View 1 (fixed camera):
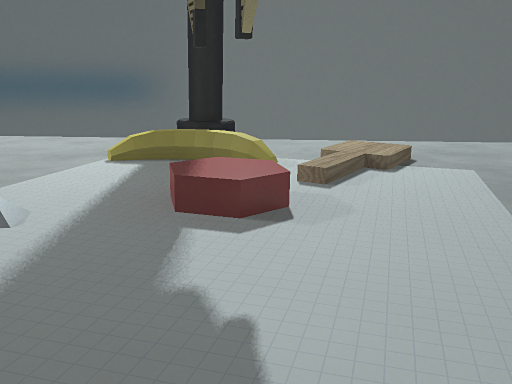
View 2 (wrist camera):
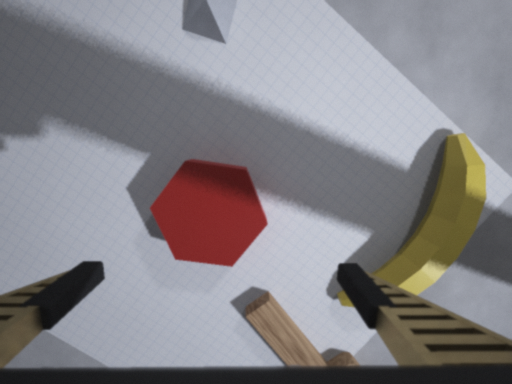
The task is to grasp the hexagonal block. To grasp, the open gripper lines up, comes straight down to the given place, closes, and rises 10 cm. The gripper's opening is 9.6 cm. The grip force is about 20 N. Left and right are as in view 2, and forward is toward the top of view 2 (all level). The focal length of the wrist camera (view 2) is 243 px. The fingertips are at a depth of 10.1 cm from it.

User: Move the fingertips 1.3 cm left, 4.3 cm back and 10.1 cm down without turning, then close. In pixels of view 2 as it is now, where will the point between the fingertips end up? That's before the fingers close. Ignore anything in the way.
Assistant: (220, 258)

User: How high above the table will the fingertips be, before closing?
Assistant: 0.7 cm

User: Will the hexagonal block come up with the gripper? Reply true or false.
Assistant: false

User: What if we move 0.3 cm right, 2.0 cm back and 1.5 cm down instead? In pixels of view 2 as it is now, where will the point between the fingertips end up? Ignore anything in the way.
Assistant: (233, 293)

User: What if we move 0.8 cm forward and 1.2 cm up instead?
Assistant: (218, 266)

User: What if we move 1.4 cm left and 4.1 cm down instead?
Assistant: (206, 235)

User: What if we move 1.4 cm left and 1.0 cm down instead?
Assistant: (194, 260)

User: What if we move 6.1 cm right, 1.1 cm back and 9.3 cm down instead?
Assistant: (310, 223)

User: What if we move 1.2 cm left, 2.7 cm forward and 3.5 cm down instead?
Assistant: (206, 191)

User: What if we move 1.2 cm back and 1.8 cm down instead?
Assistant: (227, 276)

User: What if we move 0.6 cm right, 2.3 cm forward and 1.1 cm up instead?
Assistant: (234, 226)
